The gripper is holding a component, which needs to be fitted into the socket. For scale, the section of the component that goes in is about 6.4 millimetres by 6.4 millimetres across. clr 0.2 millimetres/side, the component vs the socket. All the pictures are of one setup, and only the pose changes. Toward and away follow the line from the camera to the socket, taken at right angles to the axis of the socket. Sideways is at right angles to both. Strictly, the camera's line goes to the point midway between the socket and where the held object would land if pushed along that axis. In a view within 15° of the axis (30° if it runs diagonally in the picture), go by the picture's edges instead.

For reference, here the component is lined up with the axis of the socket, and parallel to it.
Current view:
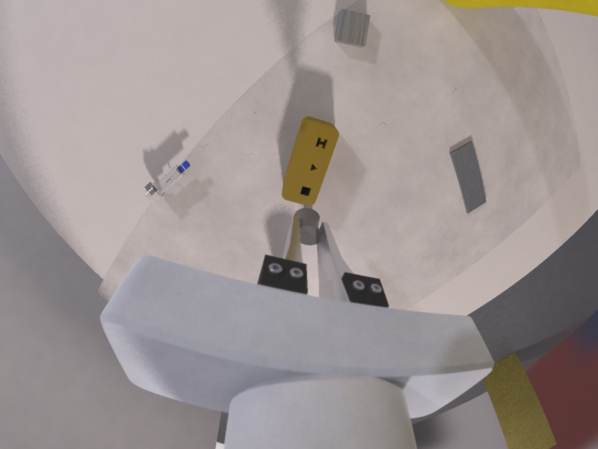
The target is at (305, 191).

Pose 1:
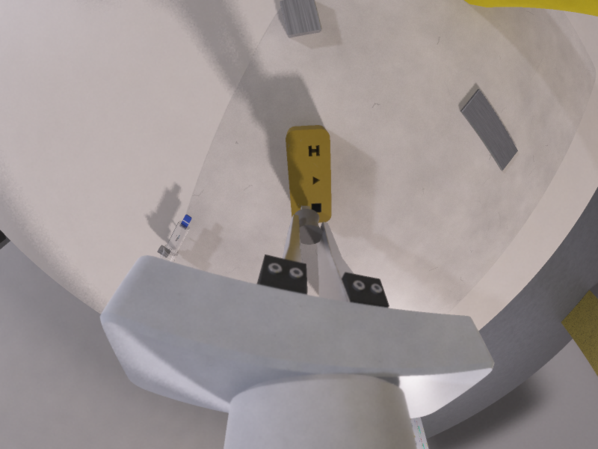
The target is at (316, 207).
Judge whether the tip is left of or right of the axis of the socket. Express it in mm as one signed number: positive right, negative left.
-8
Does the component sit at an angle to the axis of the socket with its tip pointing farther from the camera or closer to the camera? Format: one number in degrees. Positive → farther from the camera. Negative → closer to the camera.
0.2
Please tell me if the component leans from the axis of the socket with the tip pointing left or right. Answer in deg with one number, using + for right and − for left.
-2.6
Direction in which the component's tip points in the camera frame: [-0.04, -0.45, 0.89]
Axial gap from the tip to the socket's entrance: 2 mm

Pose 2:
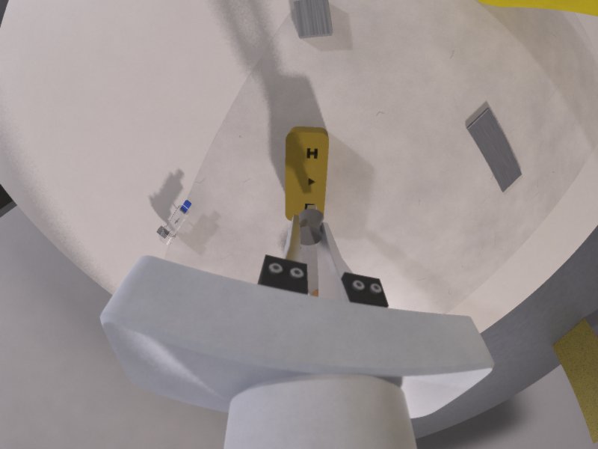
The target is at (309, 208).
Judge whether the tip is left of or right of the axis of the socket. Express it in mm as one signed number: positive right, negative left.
2
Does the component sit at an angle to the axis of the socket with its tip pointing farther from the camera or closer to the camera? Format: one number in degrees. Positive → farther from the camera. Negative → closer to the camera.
0.1
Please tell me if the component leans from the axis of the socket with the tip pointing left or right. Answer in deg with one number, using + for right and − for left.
3.0
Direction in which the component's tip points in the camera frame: [0.14, -0.49, 0.86]
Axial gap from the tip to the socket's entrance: 7 mm

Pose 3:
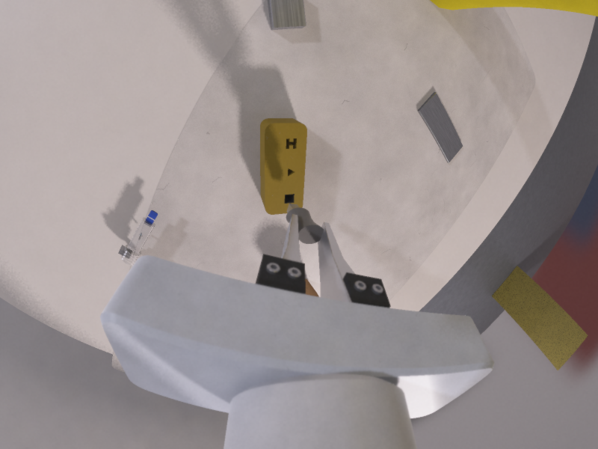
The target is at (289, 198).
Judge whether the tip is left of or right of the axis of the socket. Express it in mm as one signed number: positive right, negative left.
-2
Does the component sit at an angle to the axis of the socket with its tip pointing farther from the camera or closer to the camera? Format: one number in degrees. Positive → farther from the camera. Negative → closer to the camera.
-2.0
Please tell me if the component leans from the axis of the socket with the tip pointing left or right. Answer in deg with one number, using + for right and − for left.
-4.3
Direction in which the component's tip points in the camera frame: [-0.35, -0.48, 0.81]
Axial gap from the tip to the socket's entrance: 12 mm

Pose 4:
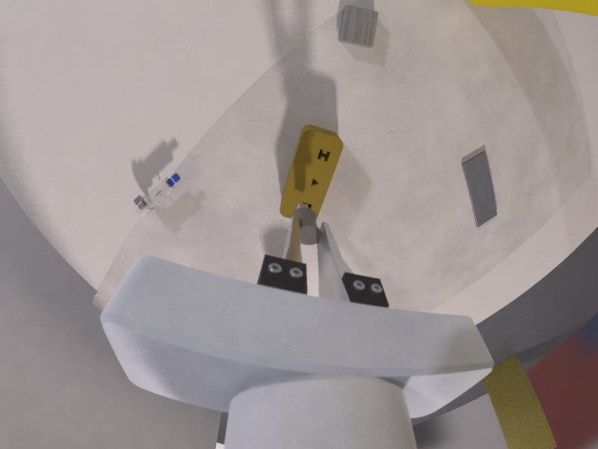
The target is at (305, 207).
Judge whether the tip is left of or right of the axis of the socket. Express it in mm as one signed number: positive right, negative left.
-3
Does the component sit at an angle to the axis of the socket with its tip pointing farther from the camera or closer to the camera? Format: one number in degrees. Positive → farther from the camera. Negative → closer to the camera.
-1.4
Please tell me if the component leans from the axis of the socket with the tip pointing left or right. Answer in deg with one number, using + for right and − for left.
-6.2
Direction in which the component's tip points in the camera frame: [-0.10, -0.51, 0.85]
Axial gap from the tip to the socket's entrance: 7 mm

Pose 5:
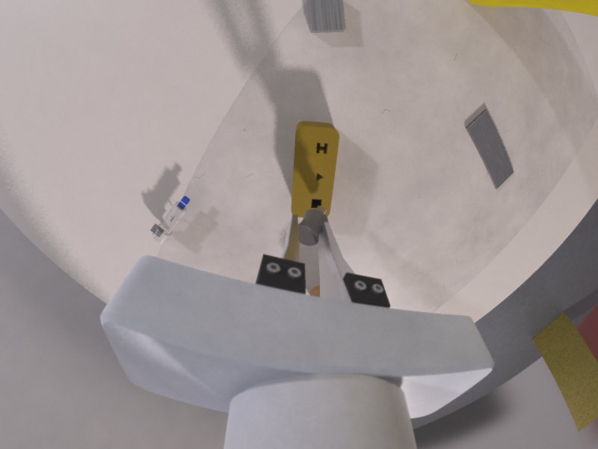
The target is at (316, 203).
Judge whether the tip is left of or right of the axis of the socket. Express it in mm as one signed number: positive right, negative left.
3
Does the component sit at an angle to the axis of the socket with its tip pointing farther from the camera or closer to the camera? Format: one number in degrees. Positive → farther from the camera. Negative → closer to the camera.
5.4
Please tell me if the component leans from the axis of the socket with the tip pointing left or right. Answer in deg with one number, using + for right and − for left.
19.8
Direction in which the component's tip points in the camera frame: [0.35, -0.44, 0.83]
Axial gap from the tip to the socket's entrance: 8 mm

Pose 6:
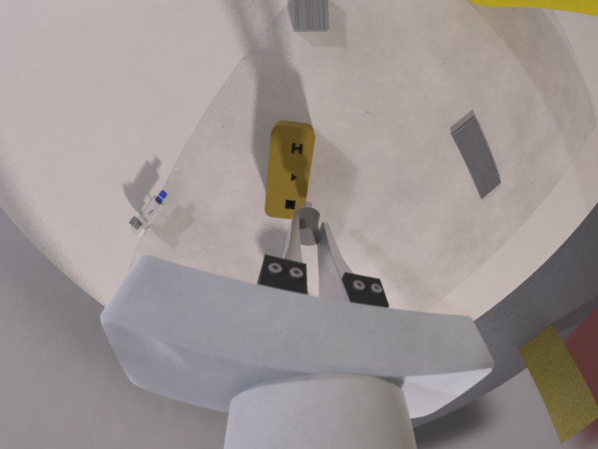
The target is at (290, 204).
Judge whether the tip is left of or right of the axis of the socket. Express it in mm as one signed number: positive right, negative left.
12
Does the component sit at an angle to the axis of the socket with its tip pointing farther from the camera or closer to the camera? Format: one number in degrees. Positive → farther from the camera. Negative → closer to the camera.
-5.5
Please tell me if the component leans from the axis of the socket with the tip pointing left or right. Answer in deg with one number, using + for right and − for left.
0.0
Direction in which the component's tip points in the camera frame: [0.00, -0.58, 0.82]
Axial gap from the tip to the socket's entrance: 4 mm
